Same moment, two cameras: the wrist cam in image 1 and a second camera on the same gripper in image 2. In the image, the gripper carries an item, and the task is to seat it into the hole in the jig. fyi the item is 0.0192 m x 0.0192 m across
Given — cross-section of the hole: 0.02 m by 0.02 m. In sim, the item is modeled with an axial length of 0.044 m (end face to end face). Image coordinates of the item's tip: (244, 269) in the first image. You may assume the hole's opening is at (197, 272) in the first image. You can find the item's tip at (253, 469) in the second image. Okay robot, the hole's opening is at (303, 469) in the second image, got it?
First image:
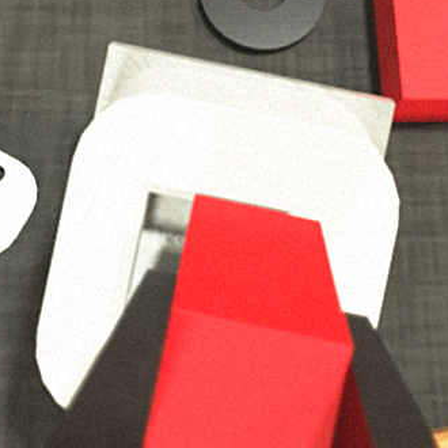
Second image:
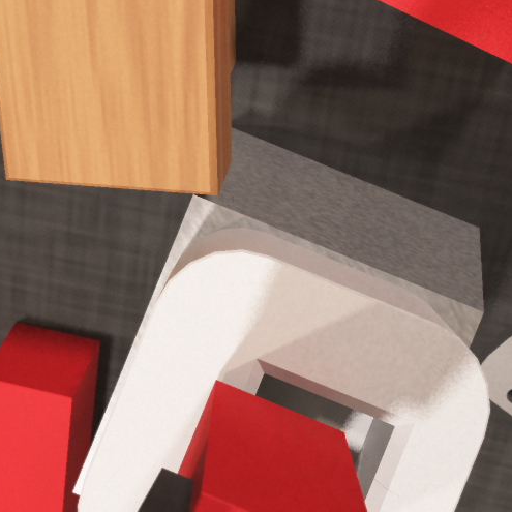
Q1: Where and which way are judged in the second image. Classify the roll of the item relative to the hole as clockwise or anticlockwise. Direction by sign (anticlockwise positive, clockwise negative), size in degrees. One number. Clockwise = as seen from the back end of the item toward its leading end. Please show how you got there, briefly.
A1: Across its leading end, its midline runs from (189, 443) to (317, 495)
Matched to the hole, that would run from (189, 443) to (317, 495)
So it's rolled about 0°
Final answer: 0
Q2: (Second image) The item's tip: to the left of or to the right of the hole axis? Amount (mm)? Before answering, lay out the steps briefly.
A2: Leading end at (253, 469), hole at (303, 469)
Gap along the axis ≈ 1.1 mm
Pushed straight in, it lands at (253, 466)
Its miss has a component of 49.9 px to the left
Scale that way ≈ 7.17 px/mm
Offset = 49.9 / 7.17 = 7.0 mm
Final answer: left, 7.0 mm
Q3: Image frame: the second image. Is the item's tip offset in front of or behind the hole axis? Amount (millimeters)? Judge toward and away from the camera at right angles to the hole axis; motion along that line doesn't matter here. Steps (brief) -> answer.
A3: The second image: leading end at (253, 469), hole at (303, 469)
The first image: leading end at (244, 269), hole at (197, 272)
Let g be the gap along the axis, d the offset away from the second image's camera, and s the offset to the right in the second image
s ≈ -7.0 mm
In the second image it looks -1.0 mm out along the axis: 0.32 g + 0.94 d + 0.07 s = -1.0
In the first image it looks -1.3 mm out along the axis: 0.34 g - 0.87 d + 0.36 s = -1.3
Solving: g = 1.2 mm, d = -0.9 mm
Final answer: in front, 0.9 mm
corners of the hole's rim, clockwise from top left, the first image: (145, 194), (276, 221), (249, 351), (118, 324)
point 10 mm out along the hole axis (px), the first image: (194, 298)
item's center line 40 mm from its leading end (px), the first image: (243, 399)
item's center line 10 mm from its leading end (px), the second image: (253, 495)
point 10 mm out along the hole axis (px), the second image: (307, 495)
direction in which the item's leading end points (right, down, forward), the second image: [0.00, 0.00, 1.00]
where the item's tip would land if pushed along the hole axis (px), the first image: (244, 267)
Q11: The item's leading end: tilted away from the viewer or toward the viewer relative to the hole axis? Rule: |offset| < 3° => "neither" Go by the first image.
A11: neither
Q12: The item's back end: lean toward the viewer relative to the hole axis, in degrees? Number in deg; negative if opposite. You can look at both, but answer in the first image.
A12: 0
